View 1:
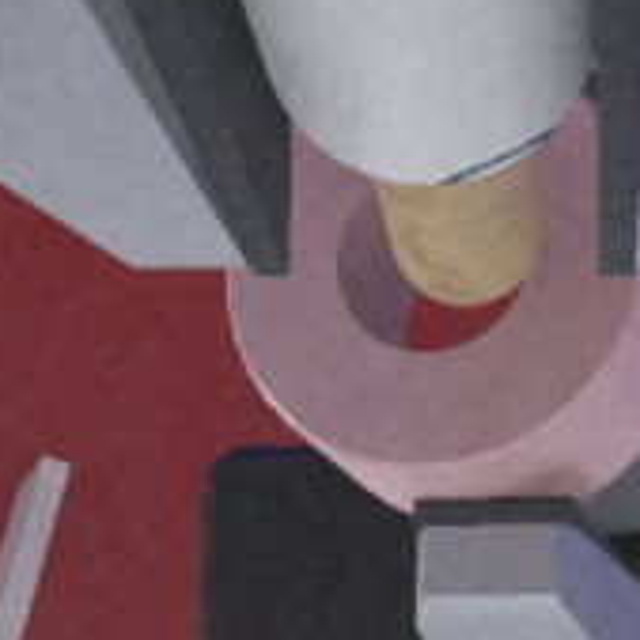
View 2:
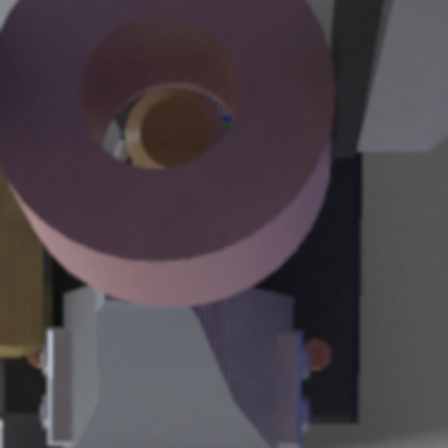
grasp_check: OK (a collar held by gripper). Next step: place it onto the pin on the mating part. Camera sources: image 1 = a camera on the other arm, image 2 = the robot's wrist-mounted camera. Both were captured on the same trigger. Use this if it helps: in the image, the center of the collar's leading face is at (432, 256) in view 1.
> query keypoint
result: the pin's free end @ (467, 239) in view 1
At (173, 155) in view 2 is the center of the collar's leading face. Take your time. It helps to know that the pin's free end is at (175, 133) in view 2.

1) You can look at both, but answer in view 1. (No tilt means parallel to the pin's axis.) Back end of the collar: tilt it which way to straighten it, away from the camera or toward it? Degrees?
Away from the camera, 5°

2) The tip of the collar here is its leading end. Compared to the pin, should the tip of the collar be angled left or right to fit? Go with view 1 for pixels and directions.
Right.

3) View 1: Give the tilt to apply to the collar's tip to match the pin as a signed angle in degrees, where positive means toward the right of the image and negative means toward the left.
+12°
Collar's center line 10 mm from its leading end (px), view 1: (485, 319)
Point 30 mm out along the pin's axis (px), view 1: (494, 392)
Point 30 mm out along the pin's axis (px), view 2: (159, 56)
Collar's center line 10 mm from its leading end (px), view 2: (161, 102)
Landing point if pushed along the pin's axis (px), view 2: (174, 159)
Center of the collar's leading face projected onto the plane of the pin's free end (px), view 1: (428, 239)
